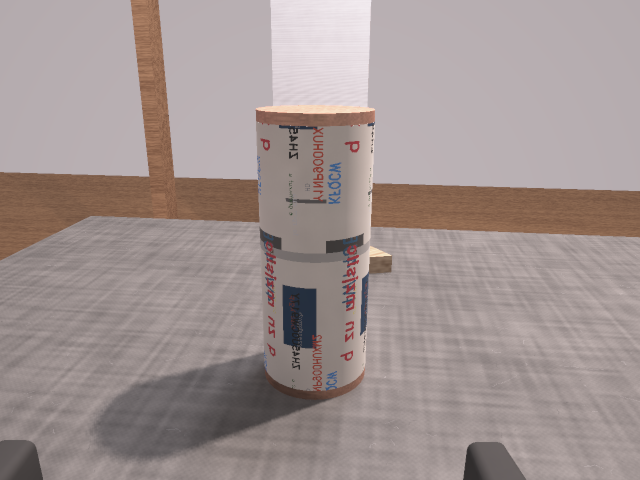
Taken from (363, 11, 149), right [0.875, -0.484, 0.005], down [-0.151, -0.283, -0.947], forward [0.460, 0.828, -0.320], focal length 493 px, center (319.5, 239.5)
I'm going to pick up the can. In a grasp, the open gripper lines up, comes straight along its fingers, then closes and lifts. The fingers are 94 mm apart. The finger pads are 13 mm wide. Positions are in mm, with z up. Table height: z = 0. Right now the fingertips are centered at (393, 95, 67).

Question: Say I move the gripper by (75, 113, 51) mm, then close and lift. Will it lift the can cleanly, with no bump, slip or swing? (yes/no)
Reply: yes
